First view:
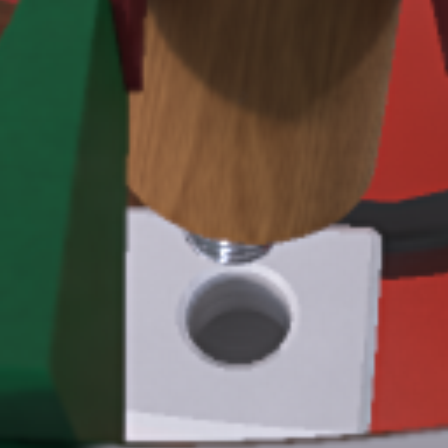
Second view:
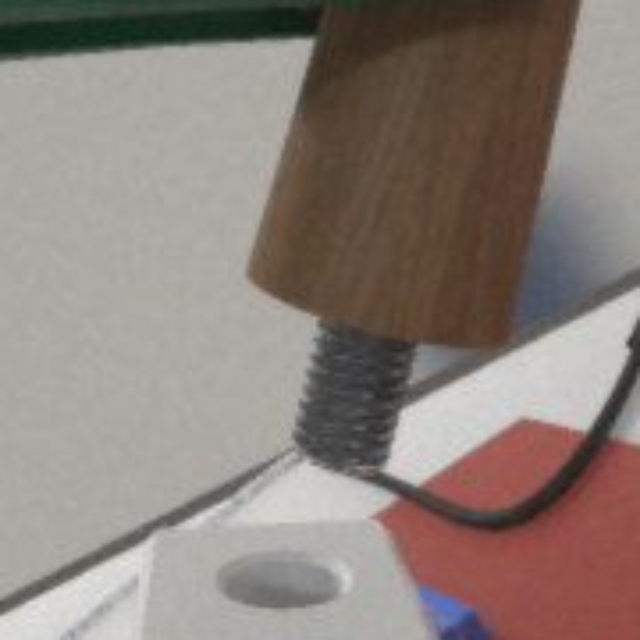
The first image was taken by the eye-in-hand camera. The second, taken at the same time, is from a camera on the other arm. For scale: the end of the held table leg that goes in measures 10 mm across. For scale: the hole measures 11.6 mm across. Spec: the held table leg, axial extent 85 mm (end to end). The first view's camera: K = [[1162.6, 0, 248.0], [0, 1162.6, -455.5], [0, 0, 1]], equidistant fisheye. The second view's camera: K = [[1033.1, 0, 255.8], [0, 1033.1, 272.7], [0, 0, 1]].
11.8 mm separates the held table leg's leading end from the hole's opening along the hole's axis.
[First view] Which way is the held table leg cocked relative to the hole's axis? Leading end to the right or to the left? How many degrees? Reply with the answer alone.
Left, 9°
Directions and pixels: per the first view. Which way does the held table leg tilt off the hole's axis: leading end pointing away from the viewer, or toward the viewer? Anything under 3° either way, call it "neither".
Toward
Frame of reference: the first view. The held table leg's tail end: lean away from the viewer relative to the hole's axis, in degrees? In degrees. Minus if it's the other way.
12
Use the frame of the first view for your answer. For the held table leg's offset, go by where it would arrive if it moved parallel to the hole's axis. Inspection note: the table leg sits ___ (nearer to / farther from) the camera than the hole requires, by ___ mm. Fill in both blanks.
Farther from, 5.7 mm
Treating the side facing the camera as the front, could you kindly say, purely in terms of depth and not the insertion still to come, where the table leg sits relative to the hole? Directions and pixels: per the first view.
Behind it
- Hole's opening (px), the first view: [238, 314]
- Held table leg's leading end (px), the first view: [230, 230]
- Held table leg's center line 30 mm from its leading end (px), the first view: [262, 34]
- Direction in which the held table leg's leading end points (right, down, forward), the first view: [-0.10, 0.93, 0.35]
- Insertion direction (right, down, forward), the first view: [0.03, 0.83, 0.56]
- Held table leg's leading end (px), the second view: [338, 452]
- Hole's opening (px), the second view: [283, 577]
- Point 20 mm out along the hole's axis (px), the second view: [278, 374]
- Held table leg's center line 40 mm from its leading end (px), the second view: [444, 34]
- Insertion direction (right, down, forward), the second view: [0.03, 0.99, 0.13]
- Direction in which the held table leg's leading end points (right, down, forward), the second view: [-0.22, 0.95, 0.22]
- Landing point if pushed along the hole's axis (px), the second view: [340, 570]
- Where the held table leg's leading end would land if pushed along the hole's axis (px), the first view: [234, 268]
